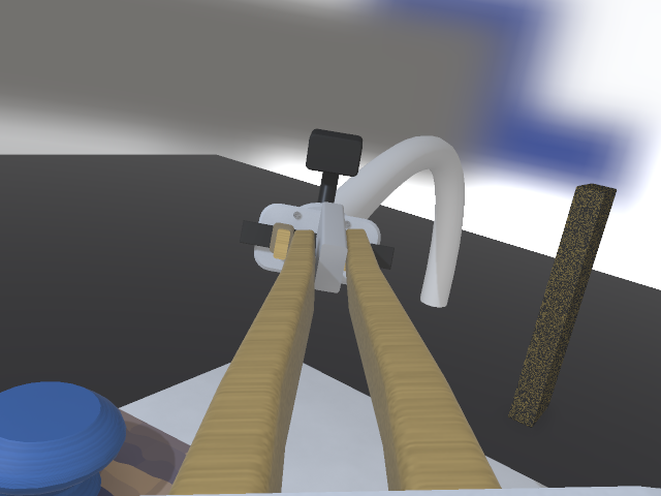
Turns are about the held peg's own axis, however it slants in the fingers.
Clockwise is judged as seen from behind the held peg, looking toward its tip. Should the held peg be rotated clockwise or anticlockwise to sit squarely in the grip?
Anticlockwise
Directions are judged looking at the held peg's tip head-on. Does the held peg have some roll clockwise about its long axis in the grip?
No
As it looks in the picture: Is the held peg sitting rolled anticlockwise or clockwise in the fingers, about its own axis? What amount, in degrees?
Clockwise, 11°
